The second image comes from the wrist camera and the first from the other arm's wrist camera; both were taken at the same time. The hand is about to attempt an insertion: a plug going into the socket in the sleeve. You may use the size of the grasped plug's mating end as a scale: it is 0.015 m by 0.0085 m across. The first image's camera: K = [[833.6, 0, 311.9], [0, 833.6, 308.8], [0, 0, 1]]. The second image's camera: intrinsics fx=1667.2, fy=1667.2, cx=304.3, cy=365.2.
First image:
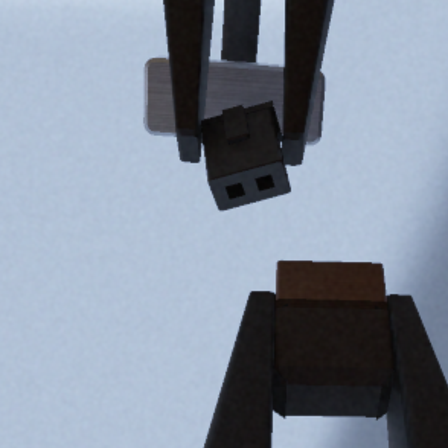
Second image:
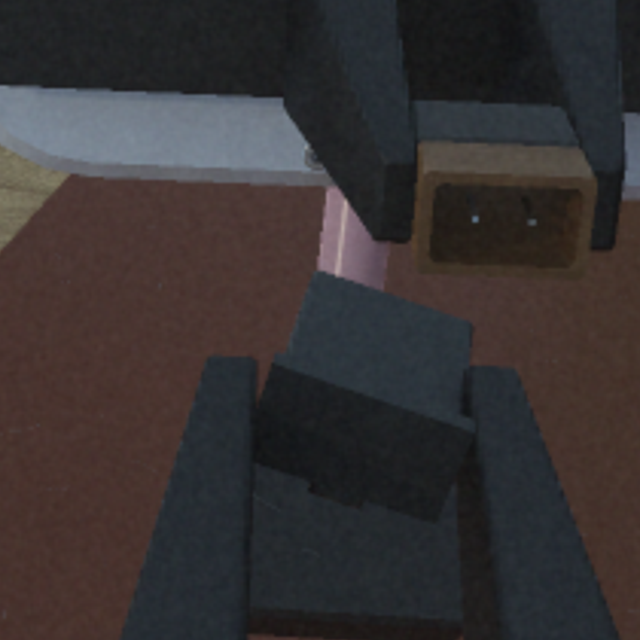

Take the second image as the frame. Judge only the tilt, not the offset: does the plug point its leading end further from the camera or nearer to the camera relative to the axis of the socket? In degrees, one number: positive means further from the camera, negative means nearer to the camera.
2
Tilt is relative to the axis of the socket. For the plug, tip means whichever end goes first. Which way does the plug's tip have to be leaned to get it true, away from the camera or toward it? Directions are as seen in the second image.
Toward
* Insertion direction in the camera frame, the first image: [0.01, 0.72, -0.70]
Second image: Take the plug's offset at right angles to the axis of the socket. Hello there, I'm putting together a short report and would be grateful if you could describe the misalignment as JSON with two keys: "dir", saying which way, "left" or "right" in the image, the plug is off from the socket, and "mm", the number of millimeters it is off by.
{"dir": "left", "mm": 13.8}
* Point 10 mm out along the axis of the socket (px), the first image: (326, 247)
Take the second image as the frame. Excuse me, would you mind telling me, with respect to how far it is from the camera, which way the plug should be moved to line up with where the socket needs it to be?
Farther from the camera
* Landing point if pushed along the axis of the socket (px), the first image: (244, 284)
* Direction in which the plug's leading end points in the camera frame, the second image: [0.14, -0.45, 0.88]
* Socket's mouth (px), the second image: (505, 226)
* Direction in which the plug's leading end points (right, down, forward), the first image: [0.16, 0.71, -0.68]
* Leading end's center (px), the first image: (250, 186)
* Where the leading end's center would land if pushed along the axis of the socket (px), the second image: (367, 218)
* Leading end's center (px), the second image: (380, 335)
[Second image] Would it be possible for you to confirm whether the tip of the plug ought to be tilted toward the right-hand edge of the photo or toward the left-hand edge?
It ought to be tilted toward the left-hand edge.
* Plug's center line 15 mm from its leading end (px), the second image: (362, 415)
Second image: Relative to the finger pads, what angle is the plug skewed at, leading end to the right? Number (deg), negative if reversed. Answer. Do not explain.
9
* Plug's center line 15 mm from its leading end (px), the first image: (242, 142)
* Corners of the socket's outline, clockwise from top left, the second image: (435, 182), (585, 189), (574, 268), (427, 263)
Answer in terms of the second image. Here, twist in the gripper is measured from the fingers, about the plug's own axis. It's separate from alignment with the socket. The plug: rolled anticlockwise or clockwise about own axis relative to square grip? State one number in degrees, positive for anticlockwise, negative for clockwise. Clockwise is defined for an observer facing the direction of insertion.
-15
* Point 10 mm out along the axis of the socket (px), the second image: (517, 265)
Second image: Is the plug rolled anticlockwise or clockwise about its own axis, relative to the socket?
Clockwise
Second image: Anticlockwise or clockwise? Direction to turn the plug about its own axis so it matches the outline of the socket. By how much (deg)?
Anticlockwise, 15°
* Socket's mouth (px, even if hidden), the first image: (328, 286)
